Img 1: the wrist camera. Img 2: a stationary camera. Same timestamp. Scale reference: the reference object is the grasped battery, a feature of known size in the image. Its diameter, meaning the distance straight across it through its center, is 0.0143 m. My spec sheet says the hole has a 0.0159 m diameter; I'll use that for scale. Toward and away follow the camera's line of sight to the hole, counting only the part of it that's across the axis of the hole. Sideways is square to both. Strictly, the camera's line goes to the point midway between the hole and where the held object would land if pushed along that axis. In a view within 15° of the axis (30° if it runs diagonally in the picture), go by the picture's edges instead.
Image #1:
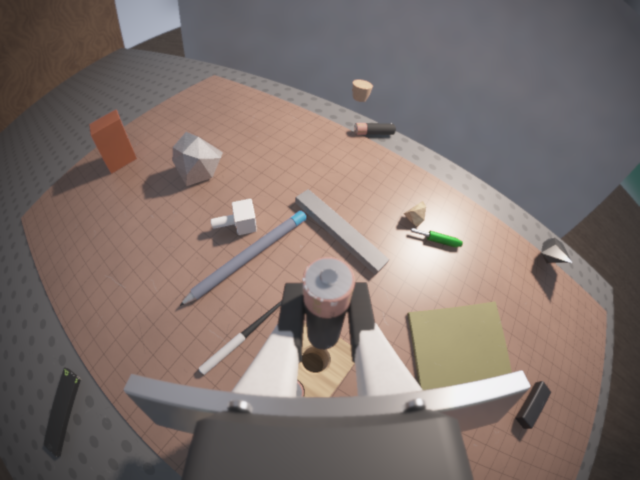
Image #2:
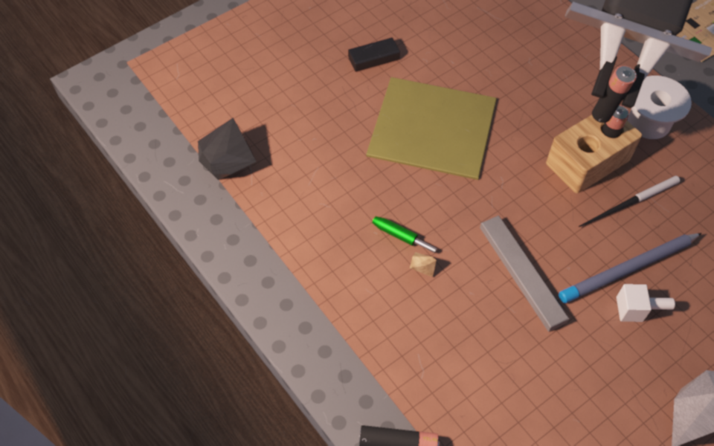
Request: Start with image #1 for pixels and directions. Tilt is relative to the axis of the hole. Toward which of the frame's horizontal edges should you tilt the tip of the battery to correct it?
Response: Toward the top edge
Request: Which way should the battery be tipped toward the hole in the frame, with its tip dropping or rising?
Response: rising
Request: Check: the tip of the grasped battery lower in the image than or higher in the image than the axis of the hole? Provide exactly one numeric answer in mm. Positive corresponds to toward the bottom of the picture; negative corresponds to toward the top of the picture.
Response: -6.2
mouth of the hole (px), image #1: (315, 359)
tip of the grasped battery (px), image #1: (323, 334)
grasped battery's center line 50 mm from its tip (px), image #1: (328, 277)
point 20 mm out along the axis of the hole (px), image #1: (318, 354)
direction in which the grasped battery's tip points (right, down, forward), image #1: [-0.03, 0.60, 0.80]
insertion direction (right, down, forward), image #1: [-0.11, 0.51, 0.85]
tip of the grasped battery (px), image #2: (601, 114)
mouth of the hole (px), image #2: (588, 143)
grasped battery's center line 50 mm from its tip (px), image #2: (625, 74)
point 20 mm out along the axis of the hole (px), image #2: (595, 127)
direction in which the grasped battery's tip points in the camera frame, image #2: [-0.04, 0.41, 0.91]
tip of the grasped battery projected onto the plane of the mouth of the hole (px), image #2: (587, 149)
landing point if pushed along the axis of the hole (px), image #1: (315, 349)
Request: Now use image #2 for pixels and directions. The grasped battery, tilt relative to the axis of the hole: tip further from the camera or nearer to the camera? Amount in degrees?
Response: further, 5 deg
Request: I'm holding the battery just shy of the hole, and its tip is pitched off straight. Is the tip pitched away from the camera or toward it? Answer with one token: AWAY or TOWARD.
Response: AWAY
